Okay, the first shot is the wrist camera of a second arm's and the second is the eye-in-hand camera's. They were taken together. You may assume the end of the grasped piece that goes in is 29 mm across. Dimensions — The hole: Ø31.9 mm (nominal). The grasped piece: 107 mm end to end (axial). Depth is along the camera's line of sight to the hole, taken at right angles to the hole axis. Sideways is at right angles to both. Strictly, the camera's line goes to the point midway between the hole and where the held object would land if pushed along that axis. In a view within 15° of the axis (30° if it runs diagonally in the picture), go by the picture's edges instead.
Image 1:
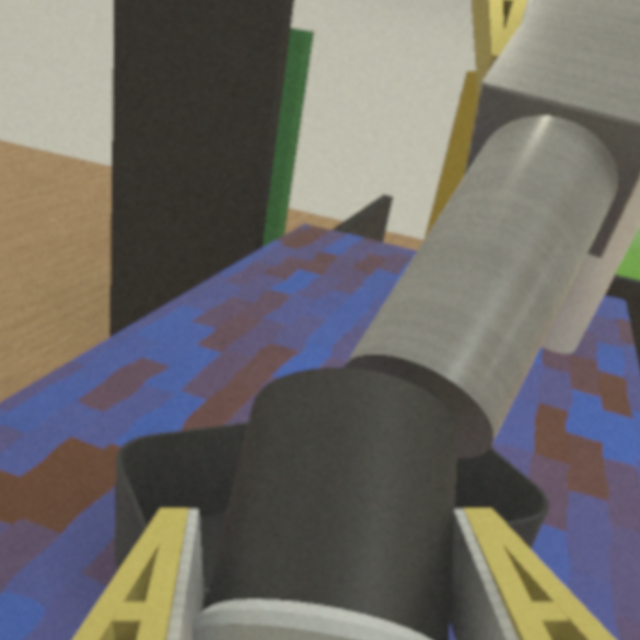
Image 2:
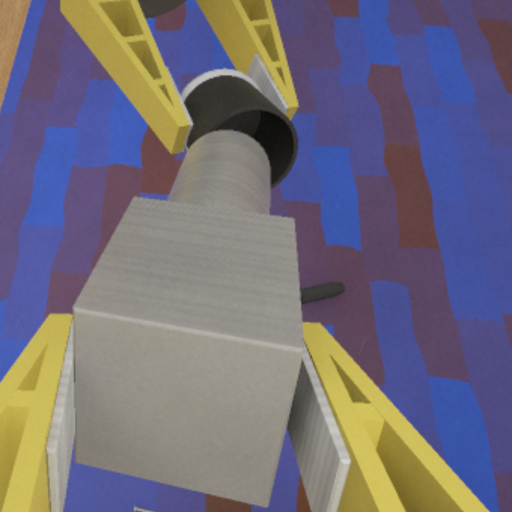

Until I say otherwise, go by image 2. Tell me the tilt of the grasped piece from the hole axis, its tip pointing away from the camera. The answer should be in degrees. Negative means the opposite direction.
+15.8
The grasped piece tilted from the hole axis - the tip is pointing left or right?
right
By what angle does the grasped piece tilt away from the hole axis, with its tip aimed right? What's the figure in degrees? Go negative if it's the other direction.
+14.3
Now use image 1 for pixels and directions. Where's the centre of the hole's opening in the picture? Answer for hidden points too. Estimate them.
x=351, y=428
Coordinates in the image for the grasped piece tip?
x=413, y=409
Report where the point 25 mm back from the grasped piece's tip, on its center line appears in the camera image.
x=470, y=308
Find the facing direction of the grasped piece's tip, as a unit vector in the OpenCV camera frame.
[-0.52, 0.77, -0.37]
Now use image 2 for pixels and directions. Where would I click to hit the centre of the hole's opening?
x=249, y=154
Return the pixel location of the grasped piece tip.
x=225, y=171
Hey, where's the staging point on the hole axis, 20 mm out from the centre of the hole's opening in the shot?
x=269, y=179
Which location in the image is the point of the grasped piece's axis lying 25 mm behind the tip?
x=219, y=202
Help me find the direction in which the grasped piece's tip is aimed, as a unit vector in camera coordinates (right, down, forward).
[0.23, -0.42, 0.88]
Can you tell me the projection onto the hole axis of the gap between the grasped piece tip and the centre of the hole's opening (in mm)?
7.1
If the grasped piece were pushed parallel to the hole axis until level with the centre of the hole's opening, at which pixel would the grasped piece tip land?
x=219, y=162
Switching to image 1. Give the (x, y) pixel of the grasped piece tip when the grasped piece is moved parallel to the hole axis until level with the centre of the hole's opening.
x=410, y=443
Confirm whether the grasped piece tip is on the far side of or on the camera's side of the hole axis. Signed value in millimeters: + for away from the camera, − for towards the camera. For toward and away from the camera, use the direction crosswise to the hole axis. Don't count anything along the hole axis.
+3.0
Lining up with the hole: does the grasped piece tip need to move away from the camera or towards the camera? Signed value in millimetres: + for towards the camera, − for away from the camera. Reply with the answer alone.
+3.0
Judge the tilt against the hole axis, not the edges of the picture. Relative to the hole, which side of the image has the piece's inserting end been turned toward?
Left
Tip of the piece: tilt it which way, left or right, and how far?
20.9° to the right
